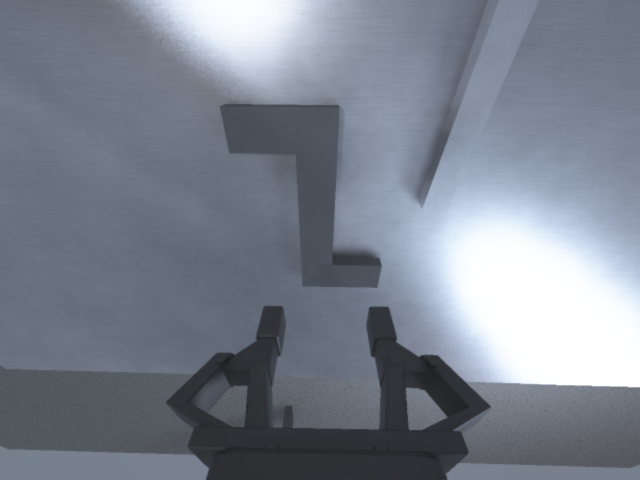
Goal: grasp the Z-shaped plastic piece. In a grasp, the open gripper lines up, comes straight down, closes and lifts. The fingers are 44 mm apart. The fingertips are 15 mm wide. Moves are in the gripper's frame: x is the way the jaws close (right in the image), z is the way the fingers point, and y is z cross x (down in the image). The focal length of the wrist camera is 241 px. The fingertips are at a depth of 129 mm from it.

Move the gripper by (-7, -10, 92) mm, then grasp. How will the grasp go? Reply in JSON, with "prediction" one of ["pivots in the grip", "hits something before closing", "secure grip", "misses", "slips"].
{"prediction": "secure grip"}
